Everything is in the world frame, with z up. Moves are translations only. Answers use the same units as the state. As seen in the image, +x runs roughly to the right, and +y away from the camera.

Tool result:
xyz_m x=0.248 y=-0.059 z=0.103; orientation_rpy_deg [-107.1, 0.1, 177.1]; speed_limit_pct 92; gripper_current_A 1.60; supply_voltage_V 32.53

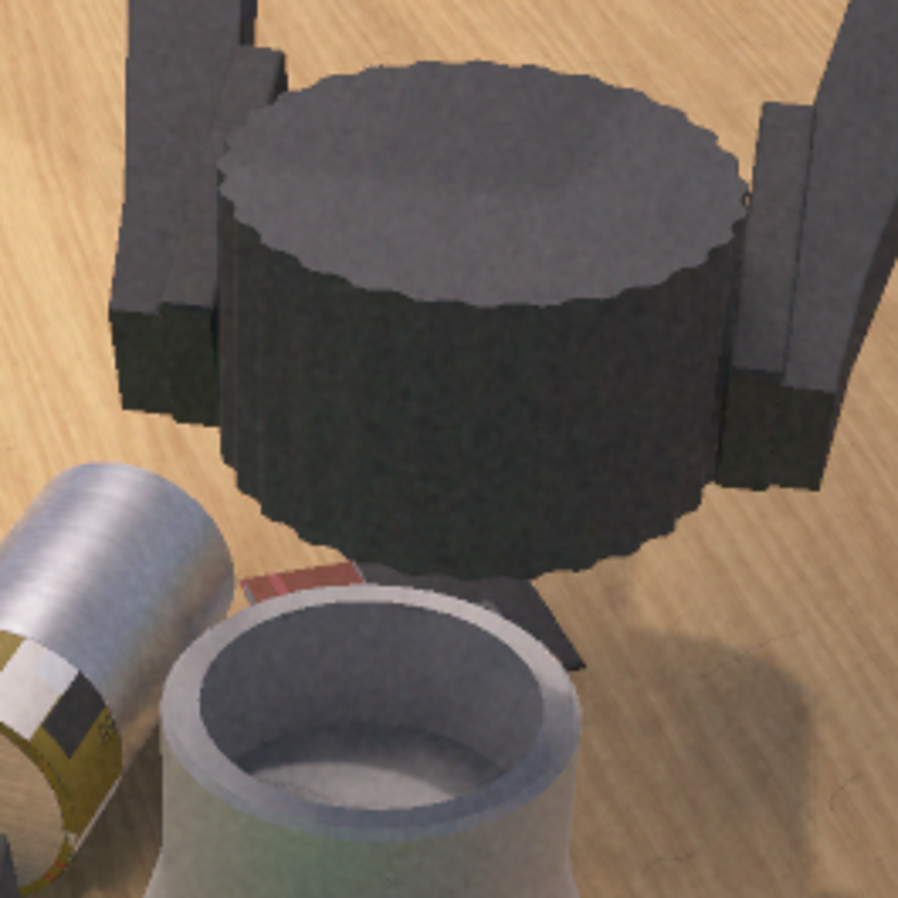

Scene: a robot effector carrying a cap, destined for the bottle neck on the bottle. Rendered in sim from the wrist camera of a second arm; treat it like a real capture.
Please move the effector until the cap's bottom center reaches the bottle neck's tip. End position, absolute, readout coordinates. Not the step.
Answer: x=0.239 y=-0.062 z=0.069
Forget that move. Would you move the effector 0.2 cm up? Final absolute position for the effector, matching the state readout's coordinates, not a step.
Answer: x=0.248 y=-0.059 z=0.105
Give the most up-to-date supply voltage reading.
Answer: 32.53 V
